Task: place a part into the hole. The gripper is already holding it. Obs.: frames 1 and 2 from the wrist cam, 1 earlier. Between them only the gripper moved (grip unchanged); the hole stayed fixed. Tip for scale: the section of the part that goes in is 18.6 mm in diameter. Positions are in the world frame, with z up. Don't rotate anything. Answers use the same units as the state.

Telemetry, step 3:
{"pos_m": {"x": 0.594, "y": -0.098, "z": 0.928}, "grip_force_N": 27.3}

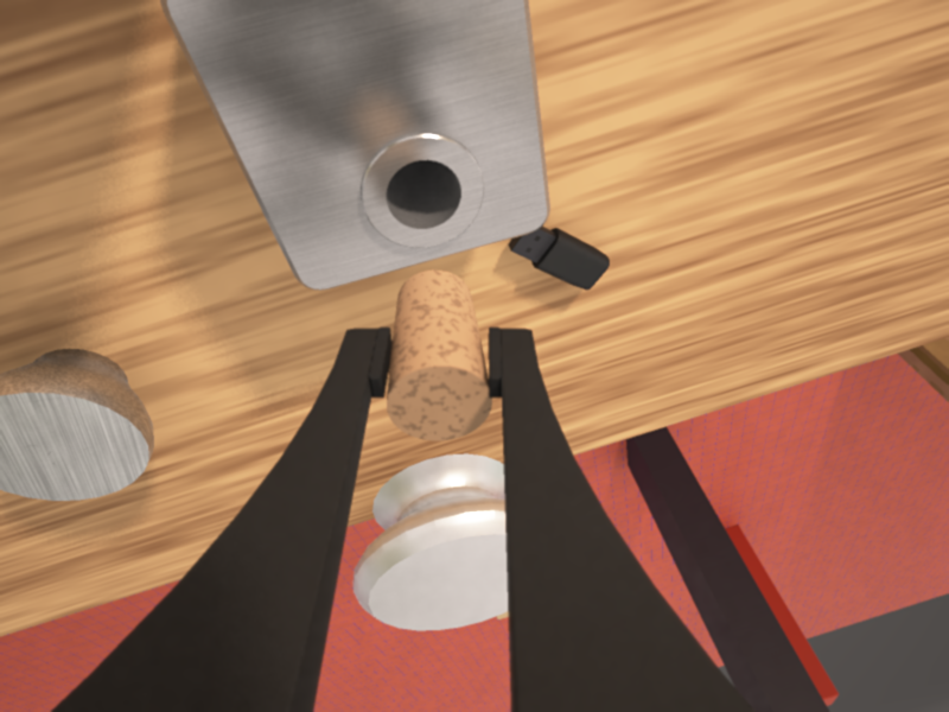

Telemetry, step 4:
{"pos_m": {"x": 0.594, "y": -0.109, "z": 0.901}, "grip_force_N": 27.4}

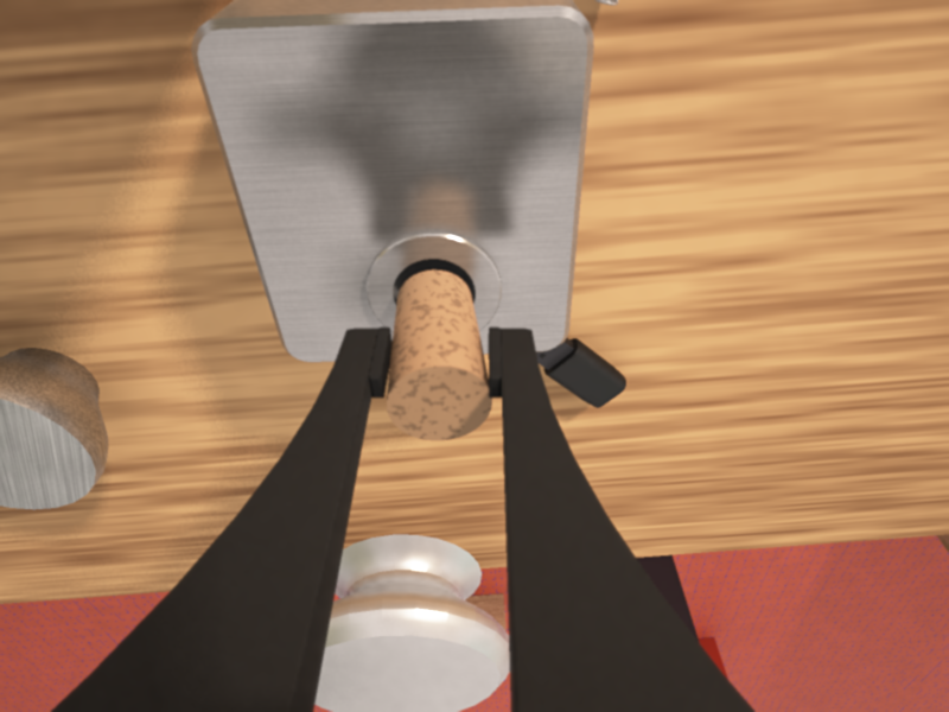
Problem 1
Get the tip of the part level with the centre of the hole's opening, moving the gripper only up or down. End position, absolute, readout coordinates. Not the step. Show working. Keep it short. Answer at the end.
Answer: Now at {"x": 0.594, "y": -0.109, "z": 0.901}
Move by {"x": 0.000, "y": 0.000, "z": -0.002}
x: 0.594 + 0.000 = 0.594
y: -0.109 + 0.000 = -0.109
z: 0.901 - 0.002 = 0.899
Final answer: {"x": 0.594, "y": -0.109, "z": 0.899}

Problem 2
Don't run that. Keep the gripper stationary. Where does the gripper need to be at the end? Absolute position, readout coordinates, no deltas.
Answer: {"x": 0.594, "y": -0.109, "z": 0.901}
